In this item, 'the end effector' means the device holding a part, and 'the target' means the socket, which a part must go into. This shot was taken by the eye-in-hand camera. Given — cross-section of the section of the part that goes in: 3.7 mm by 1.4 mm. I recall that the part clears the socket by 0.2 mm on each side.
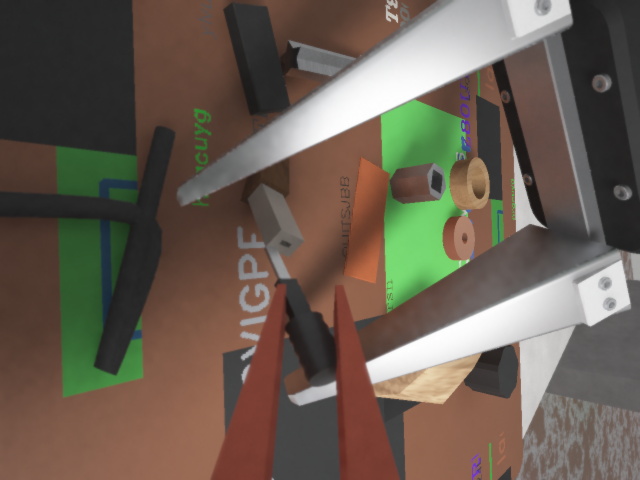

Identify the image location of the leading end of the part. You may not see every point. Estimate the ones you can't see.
x=269, y=247

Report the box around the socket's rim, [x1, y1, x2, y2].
[278, 239, 291, 248]

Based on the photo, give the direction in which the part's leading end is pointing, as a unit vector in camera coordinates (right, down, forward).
[-0.39, -0.68, 0.62]

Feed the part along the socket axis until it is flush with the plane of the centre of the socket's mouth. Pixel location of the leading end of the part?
x=267, y=242

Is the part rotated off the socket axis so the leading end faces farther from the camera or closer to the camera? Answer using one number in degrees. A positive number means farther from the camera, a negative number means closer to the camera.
-5

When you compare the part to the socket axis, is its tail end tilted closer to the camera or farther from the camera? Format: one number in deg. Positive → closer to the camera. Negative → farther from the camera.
-5

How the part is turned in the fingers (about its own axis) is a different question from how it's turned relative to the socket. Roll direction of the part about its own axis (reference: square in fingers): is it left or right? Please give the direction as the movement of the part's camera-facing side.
right

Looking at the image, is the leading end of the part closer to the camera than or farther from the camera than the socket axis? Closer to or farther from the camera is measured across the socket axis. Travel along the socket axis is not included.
closer

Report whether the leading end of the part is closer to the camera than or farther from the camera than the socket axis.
closer

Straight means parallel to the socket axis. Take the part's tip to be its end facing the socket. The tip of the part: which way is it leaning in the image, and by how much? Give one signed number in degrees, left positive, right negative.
3°

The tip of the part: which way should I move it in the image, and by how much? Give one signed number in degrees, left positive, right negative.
-3°

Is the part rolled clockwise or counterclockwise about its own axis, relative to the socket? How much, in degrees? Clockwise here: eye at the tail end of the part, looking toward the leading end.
Can't tell exactly from this view: somewhere between 7° counterclockwise and 37° counterclockwise. I'd look again from closer, or from another side.

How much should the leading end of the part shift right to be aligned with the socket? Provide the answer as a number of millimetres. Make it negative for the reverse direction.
5

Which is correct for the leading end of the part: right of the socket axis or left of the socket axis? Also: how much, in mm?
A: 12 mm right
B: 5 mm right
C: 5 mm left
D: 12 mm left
C

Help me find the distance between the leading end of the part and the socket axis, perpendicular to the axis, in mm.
6 mm
